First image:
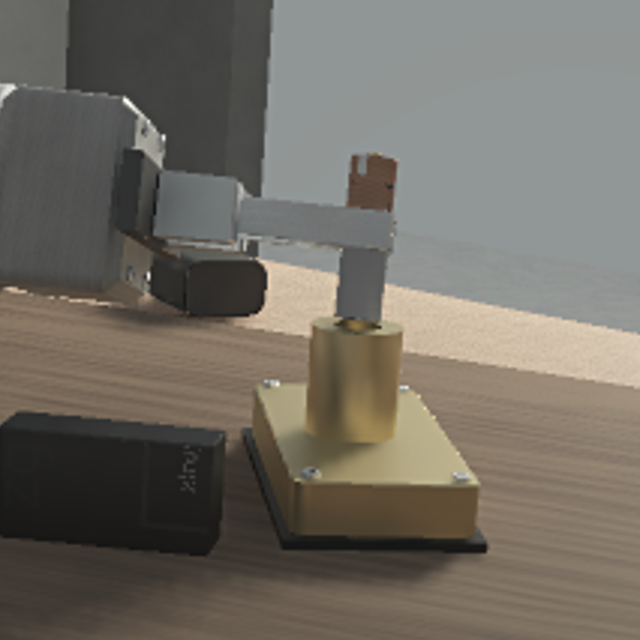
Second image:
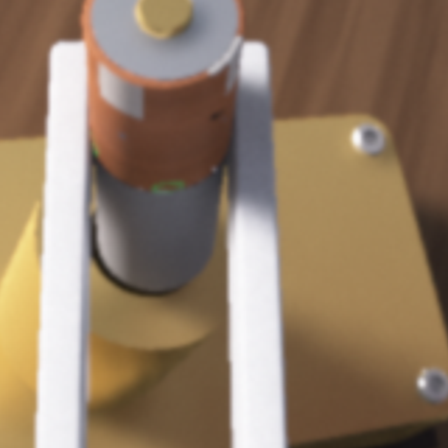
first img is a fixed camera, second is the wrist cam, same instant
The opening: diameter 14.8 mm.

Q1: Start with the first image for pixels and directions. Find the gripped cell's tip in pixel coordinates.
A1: (357, 320)

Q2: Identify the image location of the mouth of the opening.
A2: (357, 325)

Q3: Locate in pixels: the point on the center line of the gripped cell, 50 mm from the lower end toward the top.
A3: (374, 157)

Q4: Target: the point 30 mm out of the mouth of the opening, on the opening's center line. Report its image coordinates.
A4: (364, 228)

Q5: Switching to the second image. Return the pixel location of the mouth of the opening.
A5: (145, 240)

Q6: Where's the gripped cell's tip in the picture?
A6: (156, 237)

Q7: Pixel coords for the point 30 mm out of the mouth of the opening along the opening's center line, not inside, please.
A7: (217, 138)

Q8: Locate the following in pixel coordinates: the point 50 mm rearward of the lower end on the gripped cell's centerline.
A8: (164, 15)

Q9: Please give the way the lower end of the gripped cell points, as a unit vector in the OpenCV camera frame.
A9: [0.01, 0.48, 0.88]

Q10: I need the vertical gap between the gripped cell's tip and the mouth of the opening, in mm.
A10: 1.7 mm

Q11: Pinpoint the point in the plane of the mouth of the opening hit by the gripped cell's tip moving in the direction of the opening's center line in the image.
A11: (153, 242)

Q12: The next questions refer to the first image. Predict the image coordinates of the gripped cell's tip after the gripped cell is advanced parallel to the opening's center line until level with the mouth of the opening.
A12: (356, 325)

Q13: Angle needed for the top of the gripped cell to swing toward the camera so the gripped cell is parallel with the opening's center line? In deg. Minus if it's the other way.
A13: +14

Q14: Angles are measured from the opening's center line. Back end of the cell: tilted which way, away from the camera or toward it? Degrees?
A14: Away from the camera, 14°

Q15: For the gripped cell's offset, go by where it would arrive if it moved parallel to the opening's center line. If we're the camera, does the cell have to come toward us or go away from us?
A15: away from us

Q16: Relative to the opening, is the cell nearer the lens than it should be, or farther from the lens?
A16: Nearer
